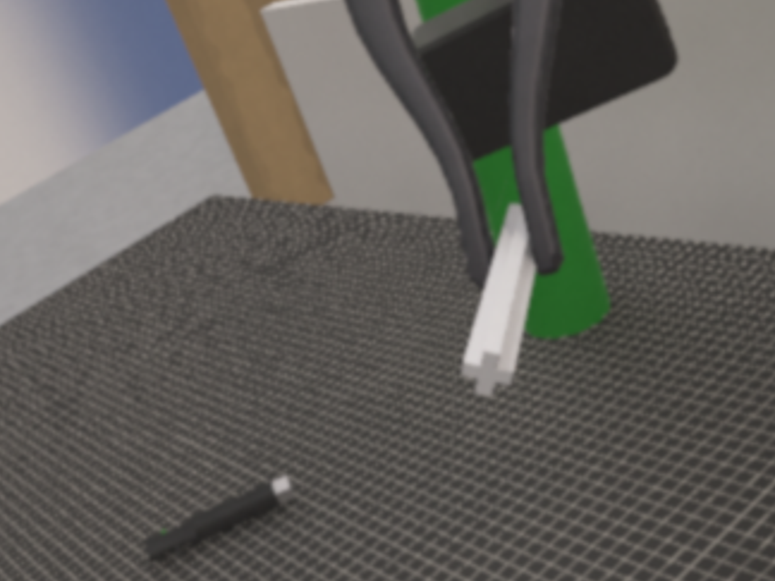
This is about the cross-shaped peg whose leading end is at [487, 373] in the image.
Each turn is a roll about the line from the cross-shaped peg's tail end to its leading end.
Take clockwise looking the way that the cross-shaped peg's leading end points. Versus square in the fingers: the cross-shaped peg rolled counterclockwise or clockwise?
counterclockwise
